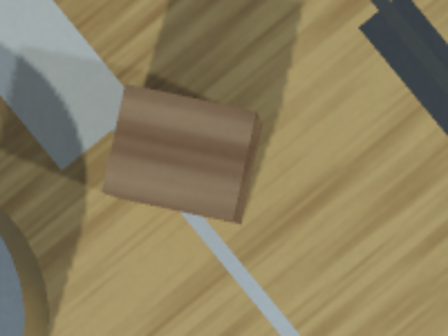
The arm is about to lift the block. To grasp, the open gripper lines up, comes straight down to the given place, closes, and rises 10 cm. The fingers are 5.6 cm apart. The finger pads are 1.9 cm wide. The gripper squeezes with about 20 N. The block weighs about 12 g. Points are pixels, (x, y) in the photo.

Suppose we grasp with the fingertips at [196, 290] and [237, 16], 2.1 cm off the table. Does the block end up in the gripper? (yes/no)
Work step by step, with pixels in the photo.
Way in: clear.
The fingers overlap it by 1.3 cm from their tips.
Width at the pads: 2.1 cm
Once gripped, the pads press on it head-on.
Weight: about 12 g
Center of mass: [185, 156], 0.7 cm horizontally from the middle of where it's gripped
The pads can hold that.
Answer: yes
